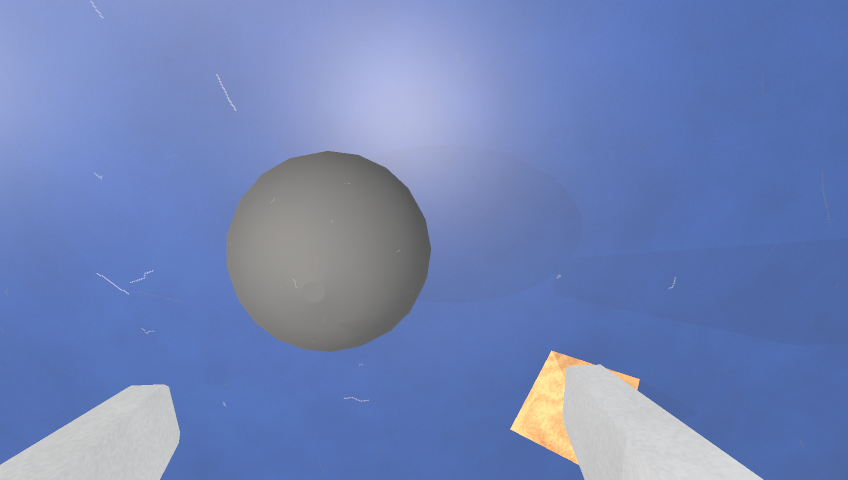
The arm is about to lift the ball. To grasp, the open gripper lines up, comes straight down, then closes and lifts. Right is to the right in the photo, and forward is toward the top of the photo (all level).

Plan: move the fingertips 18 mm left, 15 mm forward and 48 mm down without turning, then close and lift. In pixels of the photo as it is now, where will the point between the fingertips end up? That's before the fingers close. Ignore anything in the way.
(320, 255)

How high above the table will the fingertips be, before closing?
38 mm

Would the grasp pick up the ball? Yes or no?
Yes
